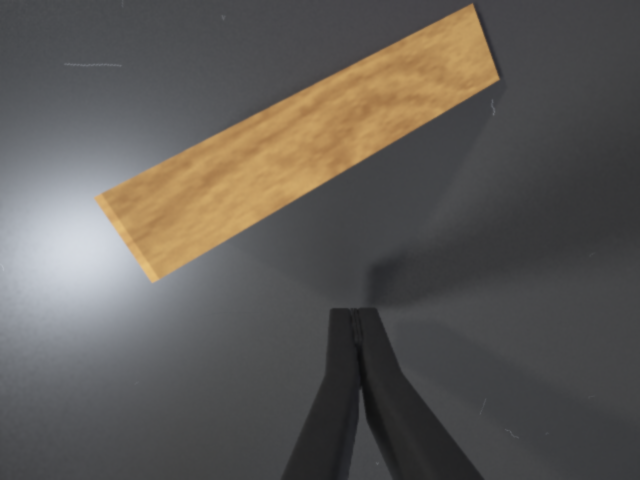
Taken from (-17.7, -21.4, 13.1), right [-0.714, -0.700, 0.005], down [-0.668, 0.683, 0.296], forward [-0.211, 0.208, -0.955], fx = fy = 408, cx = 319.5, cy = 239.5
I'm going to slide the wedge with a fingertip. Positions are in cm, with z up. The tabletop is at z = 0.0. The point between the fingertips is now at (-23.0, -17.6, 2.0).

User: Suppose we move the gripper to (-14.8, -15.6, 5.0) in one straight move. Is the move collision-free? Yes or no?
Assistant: No

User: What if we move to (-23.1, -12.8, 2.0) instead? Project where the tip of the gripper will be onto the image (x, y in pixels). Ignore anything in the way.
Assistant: (250, 426)
